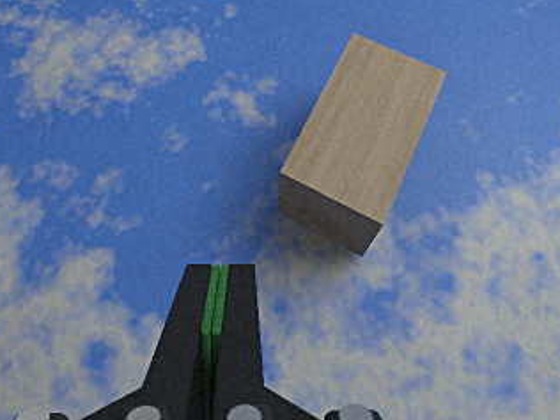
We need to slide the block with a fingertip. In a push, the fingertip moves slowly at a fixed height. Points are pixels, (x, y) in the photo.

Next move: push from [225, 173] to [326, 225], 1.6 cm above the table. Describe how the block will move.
It slides, and turns counterclockwise by about 30° (seen from above).
